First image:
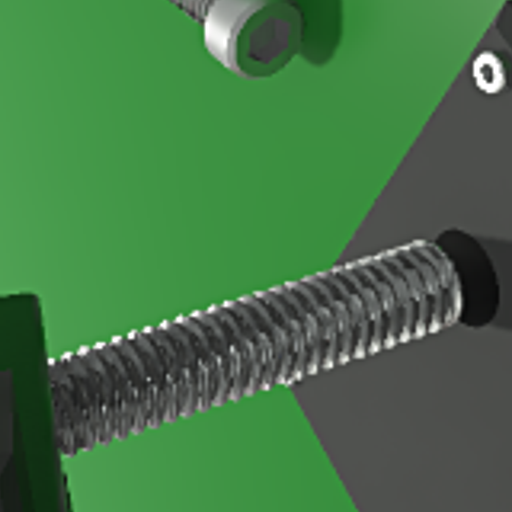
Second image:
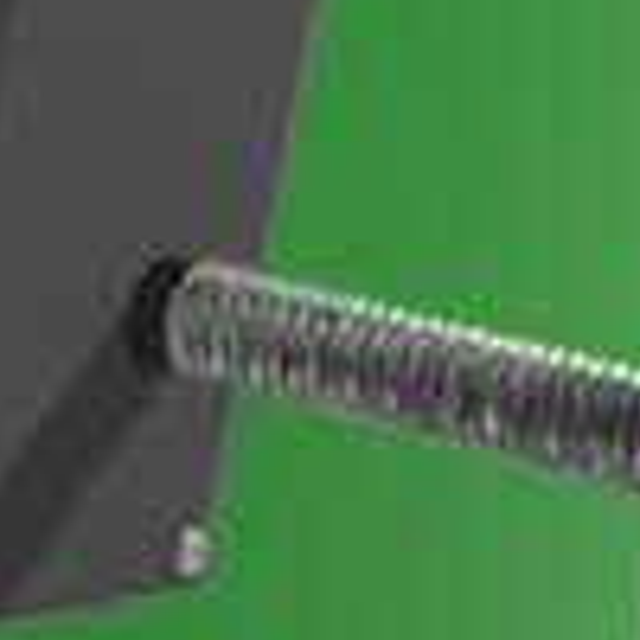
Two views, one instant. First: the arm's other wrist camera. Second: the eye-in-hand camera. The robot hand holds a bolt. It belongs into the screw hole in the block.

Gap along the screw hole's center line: 3.3 mm
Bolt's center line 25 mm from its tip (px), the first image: [266, 339]
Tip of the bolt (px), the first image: [435, 283]
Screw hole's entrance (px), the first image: [463, 278]

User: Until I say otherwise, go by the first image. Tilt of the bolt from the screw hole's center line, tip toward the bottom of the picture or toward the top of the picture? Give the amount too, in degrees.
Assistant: 0 degrees

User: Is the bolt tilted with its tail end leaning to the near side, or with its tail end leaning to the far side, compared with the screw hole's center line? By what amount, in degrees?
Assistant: 0 degrees
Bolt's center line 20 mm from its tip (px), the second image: [365, 360]

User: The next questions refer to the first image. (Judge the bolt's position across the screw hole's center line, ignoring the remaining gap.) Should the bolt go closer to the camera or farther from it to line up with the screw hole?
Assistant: Closer

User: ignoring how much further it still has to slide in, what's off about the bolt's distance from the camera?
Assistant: it's too far
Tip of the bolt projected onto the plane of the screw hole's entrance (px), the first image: [457, 275]
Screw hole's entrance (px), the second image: [162, 317]
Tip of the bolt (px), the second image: [196, 316]
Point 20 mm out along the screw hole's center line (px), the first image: [330, 323]
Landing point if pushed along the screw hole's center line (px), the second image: [169, 309]
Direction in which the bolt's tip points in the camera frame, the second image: [-0.93, -0.24, 0.27]
